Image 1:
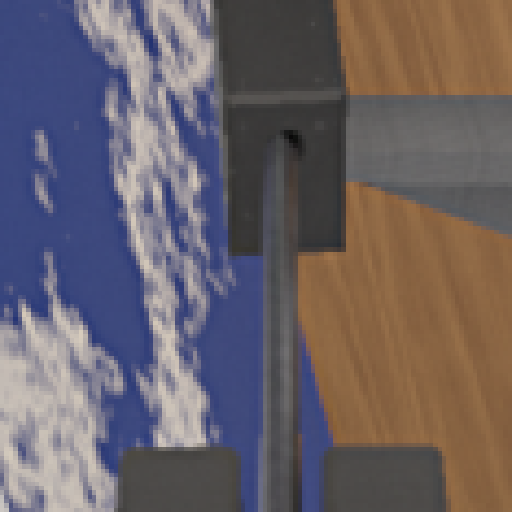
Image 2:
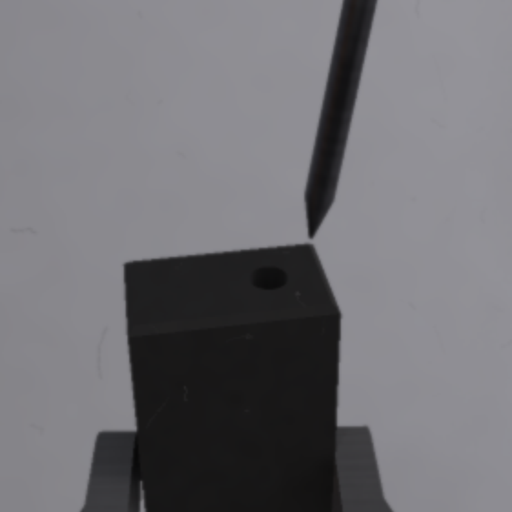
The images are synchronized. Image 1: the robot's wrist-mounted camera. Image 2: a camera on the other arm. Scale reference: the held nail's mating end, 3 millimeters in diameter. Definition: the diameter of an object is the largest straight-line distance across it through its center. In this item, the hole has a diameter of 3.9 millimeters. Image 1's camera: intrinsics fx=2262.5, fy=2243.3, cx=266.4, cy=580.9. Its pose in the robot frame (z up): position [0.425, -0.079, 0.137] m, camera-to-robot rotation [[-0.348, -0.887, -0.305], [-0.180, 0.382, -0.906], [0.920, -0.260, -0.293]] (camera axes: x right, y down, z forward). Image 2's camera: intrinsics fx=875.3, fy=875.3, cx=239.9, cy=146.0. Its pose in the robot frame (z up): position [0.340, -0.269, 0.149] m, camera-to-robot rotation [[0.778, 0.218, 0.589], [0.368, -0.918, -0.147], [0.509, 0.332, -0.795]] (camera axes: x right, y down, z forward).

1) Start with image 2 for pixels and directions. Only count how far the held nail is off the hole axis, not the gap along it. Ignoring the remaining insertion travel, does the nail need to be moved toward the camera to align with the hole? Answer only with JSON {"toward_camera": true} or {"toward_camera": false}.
{"toward_camera": true}
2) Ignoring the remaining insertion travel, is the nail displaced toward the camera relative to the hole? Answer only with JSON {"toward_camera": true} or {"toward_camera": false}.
{"toward_camera": false}
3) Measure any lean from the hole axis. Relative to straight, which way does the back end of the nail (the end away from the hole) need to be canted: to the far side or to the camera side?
Camera side
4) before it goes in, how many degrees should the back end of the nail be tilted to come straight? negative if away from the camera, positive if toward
+6°
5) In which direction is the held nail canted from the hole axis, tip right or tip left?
Left
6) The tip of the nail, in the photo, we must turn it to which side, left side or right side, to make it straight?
right
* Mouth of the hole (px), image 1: (287, 146)
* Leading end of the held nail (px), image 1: (279, 132)
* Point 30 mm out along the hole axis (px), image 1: (311, 356)
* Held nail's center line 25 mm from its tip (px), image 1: (280, 265)
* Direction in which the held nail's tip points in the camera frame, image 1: [0.00, -0.61, 0.79]
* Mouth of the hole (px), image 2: (268, 277)
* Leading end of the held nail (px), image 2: (310, 238)
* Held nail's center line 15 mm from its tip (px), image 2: (340, 94)
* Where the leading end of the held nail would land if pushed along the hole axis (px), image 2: (310, 267)
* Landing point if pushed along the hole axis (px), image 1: (276, 109)
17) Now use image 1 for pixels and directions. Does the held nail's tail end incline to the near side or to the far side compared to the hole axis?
Near side
